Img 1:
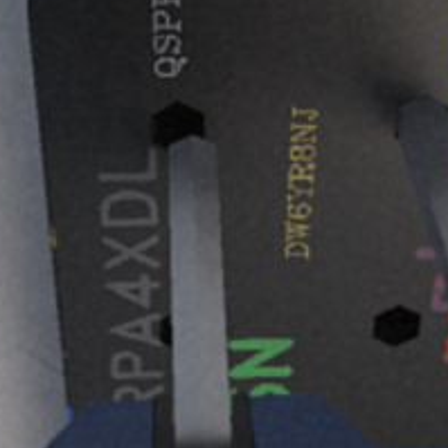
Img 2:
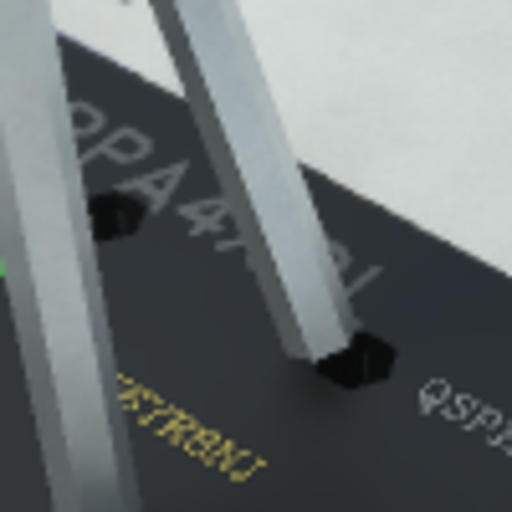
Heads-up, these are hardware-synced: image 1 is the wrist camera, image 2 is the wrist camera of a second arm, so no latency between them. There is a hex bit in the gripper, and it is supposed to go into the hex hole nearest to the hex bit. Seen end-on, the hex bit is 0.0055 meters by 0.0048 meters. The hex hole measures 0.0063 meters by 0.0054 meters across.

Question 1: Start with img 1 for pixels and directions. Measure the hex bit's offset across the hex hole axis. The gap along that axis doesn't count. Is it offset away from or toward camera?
Away

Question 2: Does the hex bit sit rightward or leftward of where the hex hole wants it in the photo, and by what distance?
Rightward, 1 mm

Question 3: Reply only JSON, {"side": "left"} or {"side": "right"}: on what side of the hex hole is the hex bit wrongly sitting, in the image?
{"side": "right"}

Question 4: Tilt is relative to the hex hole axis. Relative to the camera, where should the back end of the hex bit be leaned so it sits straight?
Toward the camera
